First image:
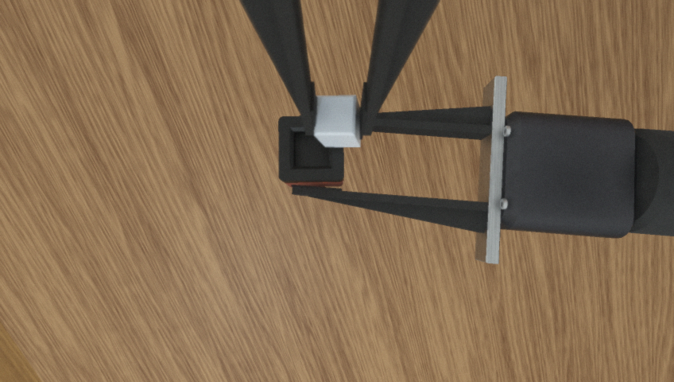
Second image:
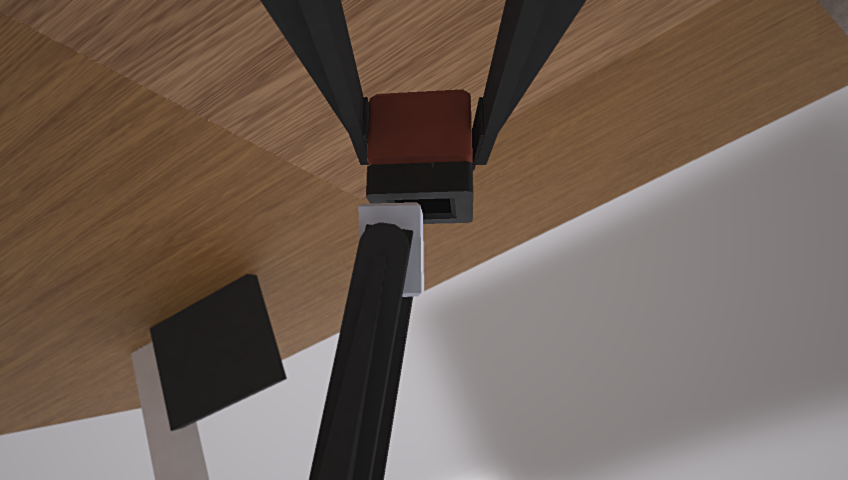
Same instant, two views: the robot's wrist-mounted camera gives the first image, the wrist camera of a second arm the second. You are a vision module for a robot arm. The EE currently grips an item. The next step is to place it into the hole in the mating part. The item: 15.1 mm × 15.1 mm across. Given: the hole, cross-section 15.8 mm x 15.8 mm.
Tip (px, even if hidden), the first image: [343, 130]
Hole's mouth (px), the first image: [311, 147]
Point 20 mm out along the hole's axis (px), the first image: [307, 137]
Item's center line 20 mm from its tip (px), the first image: [336, 116]
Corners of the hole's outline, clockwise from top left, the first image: [293, 130], [328, 129], [329, 165], [293, 166]
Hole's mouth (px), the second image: [423, 209]
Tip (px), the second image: [392, 207]
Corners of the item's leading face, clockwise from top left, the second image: [362, 203], [416, 202], [419, 211], [371, 212]
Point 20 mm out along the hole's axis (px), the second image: [423, 277]
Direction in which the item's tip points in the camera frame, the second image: [-0.01, -1.00, 0.09]
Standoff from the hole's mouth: 3.9 mm
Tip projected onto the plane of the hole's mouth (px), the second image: [393, 193]
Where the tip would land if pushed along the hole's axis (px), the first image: [343, 132]
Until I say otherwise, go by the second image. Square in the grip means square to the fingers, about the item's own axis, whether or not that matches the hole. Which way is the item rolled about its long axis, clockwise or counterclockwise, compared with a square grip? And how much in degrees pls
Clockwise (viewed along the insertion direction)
Clockwise, 1.9°
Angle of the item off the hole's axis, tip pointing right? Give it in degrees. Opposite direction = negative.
-1.3
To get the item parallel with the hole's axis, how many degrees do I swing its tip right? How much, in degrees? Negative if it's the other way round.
1.3
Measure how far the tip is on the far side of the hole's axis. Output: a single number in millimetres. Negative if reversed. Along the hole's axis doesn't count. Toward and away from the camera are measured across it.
-13.3
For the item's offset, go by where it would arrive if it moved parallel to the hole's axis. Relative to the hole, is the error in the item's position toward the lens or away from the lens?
Toward the lens
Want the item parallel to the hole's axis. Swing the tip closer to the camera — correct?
No
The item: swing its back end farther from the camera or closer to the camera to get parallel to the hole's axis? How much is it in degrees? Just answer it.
Closer, 8.9°
